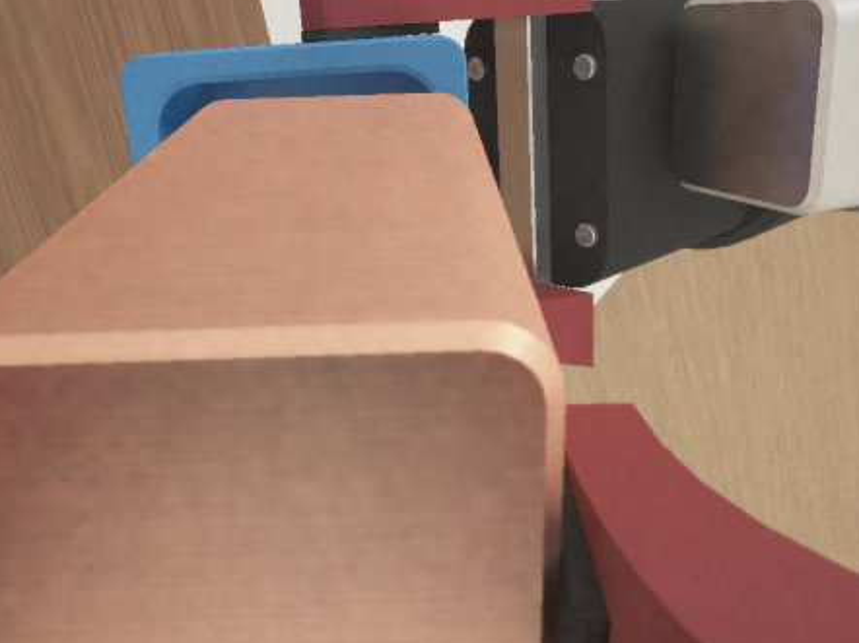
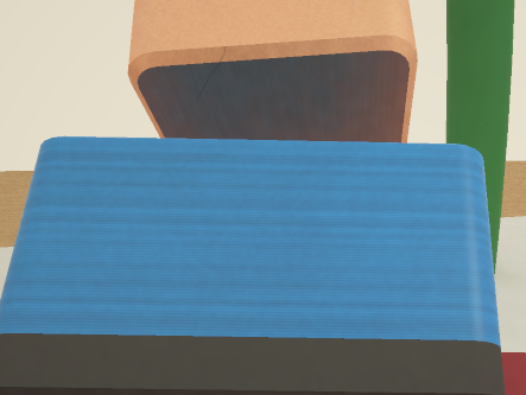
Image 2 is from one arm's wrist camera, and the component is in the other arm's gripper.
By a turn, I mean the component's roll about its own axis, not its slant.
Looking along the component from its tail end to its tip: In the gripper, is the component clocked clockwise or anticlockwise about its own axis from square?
anticlockwise

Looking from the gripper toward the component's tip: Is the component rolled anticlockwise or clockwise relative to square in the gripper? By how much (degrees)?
anticlockwise, 2°

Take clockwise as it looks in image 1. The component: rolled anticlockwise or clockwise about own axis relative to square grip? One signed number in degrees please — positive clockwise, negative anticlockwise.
-2

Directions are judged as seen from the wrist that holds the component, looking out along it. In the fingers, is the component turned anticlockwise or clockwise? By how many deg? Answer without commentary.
anticlockwise, 2°
